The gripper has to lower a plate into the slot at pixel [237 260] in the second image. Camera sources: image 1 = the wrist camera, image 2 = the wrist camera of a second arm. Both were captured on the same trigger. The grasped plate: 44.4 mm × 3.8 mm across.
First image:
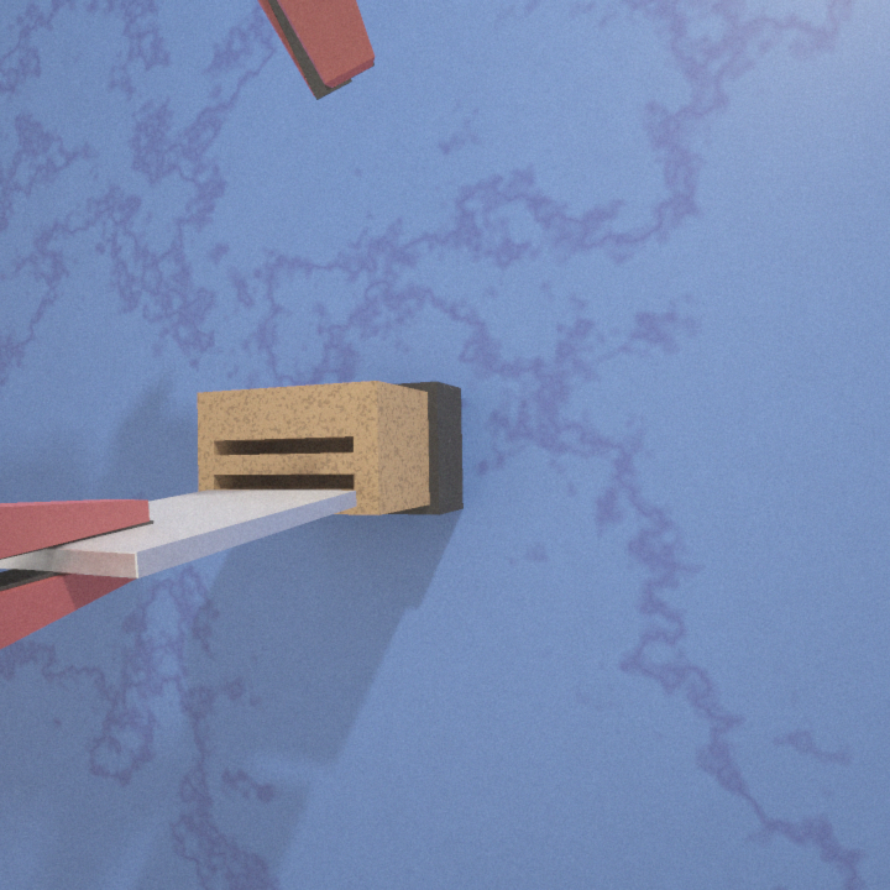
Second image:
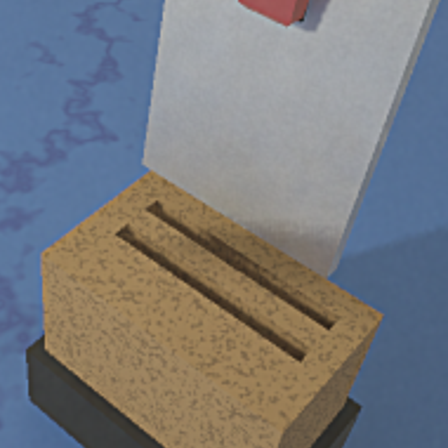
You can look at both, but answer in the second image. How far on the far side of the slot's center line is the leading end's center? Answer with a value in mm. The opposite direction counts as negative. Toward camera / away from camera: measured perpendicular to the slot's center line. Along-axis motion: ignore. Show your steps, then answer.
The second image: leading end at (234, 214), slot at (237, 260)
The first image: leading end at (279, 497), slot at (280, 482)
Let g be the gap along the axis, d the offset away from the second image's camera, and s the offset to the right in the second image
s ≈ -2.6 mm
In the second image it looks 8.7 mm out along the axis: 0.67 g + 0.75 d + 0.01 s = 8.7
In the first image it looks 0.5 mm out along the axis: 0.59 g - 0.33 d + 0.74 s = 0.5
Solving: g = 7.1 mm, d = 5.3 mm
=> +5.3
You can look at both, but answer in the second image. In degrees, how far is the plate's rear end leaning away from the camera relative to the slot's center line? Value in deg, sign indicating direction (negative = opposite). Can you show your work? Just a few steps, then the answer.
If it were straight, the plate would be seen about 45° from end-on
It's seen about 49° from end-on
Its rear end leans 49 - 45 = 4° away from the camera, so its leading end points towards the camera
=> +4
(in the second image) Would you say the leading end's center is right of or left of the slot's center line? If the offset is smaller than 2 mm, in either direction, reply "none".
Left
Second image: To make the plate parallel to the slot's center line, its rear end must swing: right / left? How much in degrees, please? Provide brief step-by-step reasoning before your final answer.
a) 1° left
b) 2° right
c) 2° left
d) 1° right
Leading end at (234, 214)
30 mm back along its center line: (265, 86)
If it were straight, that would be at (258, 92)
The difference has a component of 5.6 px right
At about 5.91 px/mm, that's 5.6 / 5.91 = 0.9 mm
Its rear end leans asin(0.9 / 30) = 2° that way, so its leading end points left
=> c
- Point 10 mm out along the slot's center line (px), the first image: (256, 484)
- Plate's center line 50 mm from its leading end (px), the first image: (112, 538)
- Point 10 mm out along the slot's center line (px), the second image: (245, 226)
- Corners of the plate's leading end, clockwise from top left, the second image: (142, 165), (154, 157), (336, 269), (325, 279)
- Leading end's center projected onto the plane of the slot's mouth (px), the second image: (229, 238)
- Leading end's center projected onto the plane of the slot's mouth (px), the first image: (295, 495)
